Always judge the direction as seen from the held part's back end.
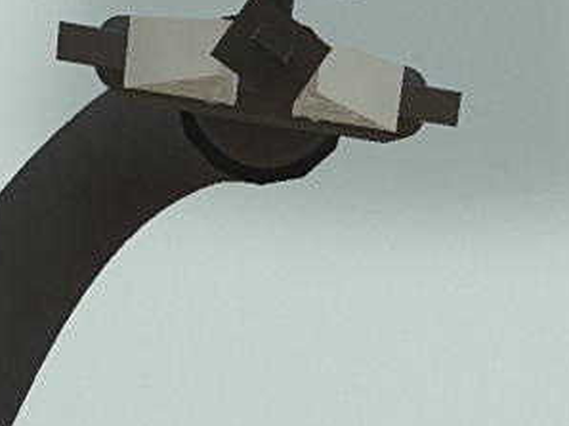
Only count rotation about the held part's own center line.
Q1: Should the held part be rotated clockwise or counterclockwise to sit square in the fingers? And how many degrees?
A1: clockwise, 27.7°
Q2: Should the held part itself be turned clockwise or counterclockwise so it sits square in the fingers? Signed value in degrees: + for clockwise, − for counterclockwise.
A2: 27.7
